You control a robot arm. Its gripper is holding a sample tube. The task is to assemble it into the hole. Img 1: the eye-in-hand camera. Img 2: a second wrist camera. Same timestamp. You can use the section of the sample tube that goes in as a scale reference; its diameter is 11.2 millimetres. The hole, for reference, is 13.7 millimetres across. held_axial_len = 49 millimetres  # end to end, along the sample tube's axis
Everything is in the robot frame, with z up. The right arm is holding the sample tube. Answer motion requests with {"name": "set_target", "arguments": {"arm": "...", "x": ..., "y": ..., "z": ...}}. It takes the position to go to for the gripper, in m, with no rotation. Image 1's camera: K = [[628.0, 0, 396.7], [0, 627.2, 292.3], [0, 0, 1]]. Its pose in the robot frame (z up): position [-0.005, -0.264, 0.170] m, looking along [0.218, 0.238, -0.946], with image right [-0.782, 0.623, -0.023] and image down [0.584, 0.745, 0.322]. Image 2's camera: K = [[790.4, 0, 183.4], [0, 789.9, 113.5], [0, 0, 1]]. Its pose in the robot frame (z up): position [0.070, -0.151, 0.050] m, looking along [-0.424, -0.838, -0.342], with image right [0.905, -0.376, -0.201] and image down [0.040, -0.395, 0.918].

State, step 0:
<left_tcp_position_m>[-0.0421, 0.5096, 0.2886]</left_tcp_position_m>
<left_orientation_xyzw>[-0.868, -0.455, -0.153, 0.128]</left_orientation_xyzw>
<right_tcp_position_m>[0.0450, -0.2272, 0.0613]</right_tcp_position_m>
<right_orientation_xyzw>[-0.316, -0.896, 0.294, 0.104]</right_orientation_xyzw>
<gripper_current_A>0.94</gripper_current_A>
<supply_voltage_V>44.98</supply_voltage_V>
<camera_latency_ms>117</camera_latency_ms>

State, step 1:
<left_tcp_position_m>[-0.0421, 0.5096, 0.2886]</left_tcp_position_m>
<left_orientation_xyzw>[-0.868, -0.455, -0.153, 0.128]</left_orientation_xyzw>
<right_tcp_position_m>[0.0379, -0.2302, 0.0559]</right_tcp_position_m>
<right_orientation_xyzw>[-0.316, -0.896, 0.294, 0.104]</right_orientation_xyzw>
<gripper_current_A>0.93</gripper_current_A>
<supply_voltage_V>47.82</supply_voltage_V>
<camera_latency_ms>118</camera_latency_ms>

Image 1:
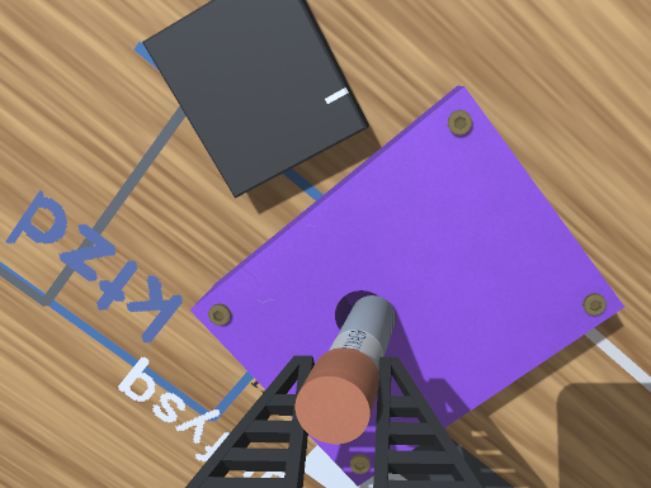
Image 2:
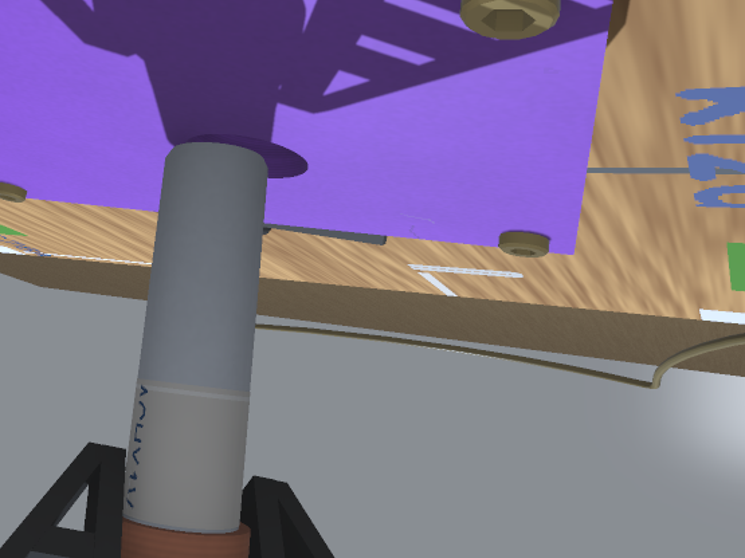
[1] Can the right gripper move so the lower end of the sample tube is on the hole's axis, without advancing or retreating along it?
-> {"name": "set_target", "arguments": {"arm": "right", "x": 0.0406, "y": -0.2318, "z": 0.0559}}
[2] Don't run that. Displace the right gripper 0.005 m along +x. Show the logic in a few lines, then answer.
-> Now at [0.0379, -0.2302, 0.0559]
Move by [0.0050, 0.0000, 0.0000]
x: 0.0379 + 0.0050 = 0.0429
y: -0.2302 + 0.0000 = -0.2302
z: 0.0559 + 0.0000 = 0.0559
Final answer: {"name": "set_target", "arguments": {"arm": "right", "x": 0.0429, "y": -0.2302, "z": 0.0559}}
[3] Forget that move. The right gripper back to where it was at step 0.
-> {"name": "set_target", "arguments": {"arm": "right", "x": 0.0450, "y": -0.2272, "z": 0.0613}}
